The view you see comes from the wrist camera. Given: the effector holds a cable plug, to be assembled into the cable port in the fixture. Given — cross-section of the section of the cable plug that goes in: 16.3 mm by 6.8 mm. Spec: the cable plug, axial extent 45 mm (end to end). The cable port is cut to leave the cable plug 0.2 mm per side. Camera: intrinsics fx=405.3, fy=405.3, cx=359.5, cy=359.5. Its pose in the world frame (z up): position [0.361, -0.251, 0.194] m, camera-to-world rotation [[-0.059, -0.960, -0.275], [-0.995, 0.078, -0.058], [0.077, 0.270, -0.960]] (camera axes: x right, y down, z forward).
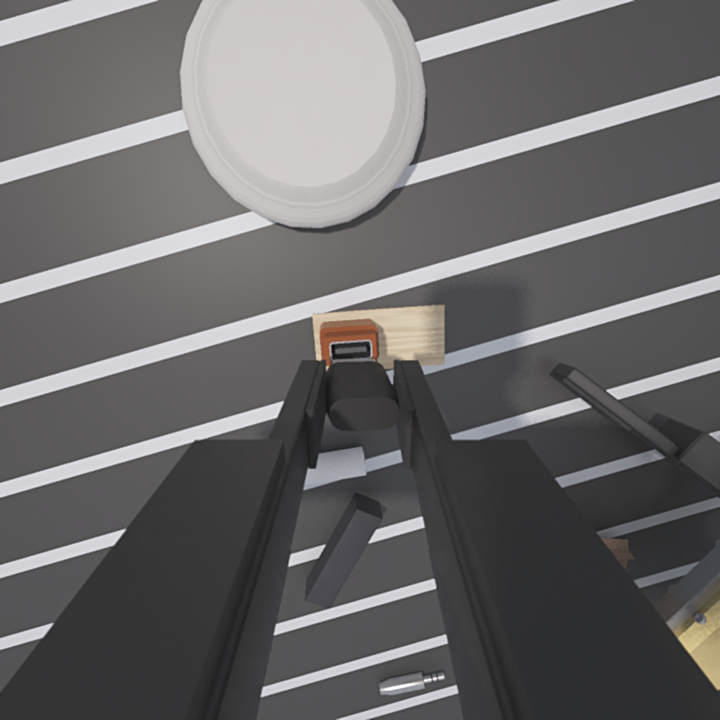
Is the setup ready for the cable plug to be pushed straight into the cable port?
No. Turn the cable plug 3° counterclockwise, as seen from its back end. Move the cable plug 2.6 mm toward the camera. Then push it straight in.
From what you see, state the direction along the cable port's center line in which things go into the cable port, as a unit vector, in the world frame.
[0.00, 0.00, -1.00]
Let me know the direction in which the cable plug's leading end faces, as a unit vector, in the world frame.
[0.00, 0.00, -1.00]
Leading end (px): [354, 367]
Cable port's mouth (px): [351, 350]
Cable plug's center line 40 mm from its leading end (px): [362, 407]
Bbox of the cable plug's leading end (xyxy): [332, 358, 375, 376]
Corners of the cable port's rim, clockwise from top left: [330, 343], [370, 340], [371, 357], [331, 360]
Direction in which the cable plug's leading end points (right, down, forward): [-0.08, -0.27, 0.96]
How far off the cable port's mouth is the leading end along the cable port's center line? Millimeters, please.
Unclear from nearly end-on: probably 2 to 20 mm. A side view would help.
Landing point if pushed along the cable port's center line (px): [351, 356]
